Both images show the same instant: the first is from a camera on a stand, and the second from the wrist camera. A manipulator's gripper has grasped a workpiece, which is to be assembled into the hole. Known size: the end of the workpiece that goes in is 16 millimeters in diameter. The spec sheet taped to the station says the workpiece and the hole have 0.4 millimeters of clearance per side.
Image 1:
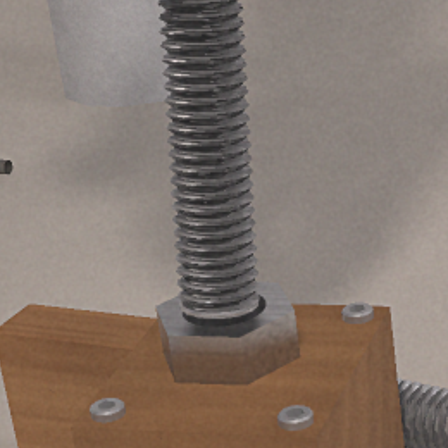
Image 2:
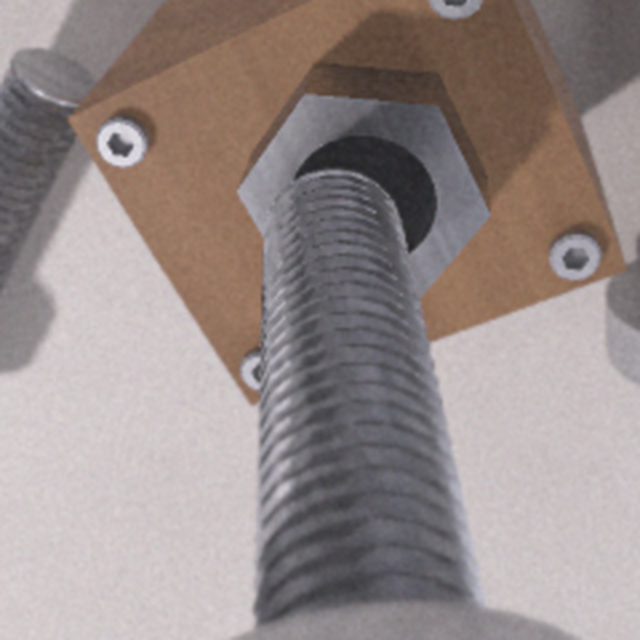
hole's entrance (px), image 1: [224, 308]
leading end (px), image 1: [219, 306]
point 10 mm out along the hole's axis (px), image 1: [217, 262]
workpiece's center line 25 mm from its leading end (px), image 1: [211, 182]
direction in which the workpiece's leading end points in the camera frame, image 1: [0.00, 0.93, 0.38]
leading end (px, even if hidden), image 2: [332, 230]
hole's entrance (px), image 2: [363, 203]
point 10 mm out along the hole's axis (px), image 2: [357, 246]
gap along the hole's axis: 2.2 mm
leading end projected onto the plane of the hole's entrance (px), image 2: [334, 220]
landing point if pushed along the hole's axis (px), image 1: [221, 317]
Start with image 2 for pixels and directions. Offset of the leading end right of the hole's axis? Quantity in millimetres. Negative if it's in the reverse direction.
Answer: -2.9
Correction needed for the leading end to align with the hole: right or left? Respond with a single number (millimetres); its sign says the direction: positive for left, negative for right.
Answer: -2.9
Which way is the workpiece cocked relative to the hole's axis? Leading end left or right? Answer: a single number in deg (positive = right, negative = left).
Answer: -7
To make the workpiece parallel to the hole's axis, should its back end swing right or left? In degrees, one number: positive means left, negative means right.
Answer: +7
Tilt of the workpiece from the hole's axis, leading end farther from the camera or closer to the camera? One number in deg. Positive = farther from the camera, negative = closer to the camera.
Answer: +3
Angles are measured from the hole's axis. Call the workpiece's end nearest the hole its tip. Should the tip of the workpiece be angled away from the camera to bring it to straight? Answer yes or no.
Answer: no
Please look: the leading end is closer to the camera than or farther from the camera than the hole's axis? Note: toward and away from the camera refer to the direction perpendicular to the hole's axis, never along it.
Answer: farther
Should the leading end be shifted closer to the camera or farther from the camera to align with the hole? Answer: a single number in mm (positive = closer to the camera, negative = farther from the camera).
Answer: +2.9
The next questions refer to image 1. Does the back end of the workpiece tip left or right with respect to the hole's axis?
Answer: right
